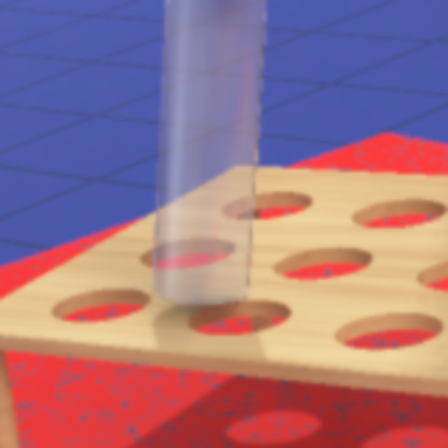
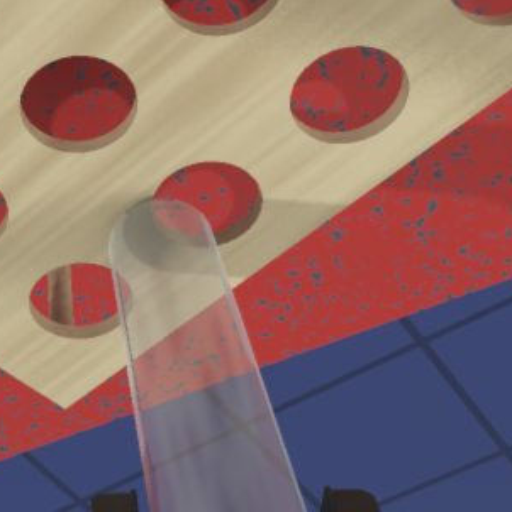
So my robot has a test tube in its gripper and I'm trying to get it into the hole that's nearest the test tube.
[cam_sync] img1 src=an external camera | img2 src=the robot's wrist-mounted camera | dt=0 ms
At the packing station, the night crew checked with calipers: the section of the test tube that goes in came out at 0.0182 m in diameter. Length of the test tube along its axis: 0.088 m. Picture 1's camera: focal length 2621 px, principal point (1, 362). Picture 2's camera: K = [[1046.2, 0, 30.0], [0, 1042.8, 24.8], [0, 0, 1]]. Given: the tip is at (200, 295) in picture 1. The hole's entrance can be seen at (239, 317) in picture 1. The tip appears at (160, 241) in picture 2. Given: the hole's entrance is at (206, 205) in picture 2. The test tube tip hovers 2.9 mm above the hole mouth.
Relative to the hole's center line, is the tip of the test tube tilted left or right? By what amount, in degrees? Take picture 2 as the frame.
left, 2°
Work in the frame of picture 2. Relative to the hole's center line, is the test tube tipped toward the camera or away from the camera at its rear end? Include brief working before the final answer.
Tip at (160, 241)
50 mm back along its center line: (211, 450)
If it were straight, that would be at (205, 498)
The difference has a component of 41.4 px toward the camera
At about 4.89 px/mm, that's 41.4 / 4.89 = 8.5 mm
Its rear end leans asin(8.5 / 50) = 10° that way, so its tip points away from the camera
Final answer: toward
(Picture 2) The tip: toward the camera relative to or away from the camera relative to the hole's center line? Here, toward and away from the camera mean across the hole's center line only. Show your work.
Picture 2: tip at (160, 241), hole at (206, 205)
Picture 1: tip at (200, 295), hole at (239, 317)
Let g be the gap along the axis, d the offset away from picture 2's camera, and s the offset to the right in picture 2
s ≈ -9.2 mm
In picture 2 it looks 4.3 mm out along the axis: 0.66 g + 0.75 d + 0.03 s = 4.3
In picture 1 it looks 5.1 mm out along the axis: 0.94 g - 0.13 d - 0.3 s = 5.1
Solving: g = 3.0 mm, d = 3.5 mm
Final answer: away
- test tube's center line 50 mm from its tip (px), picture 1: (214, 33)
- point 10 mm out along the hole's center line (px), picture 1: (233, 266)
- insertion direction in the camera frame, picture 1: [0.15, 0.93, 0.33]
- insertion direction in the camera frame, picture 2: [-0.01, -0.51, 0.86]
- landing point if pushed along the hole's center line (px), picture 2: (158, 230)
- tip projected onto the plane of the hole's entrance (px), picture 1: (202, 309)
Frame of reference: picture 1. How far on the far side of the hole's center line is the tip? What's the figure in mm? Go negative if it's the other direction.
7.2
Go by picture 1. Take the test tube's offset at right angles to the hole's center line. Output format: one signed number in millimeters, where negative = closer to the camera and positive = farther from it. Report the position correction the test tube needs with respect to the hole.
-7.2
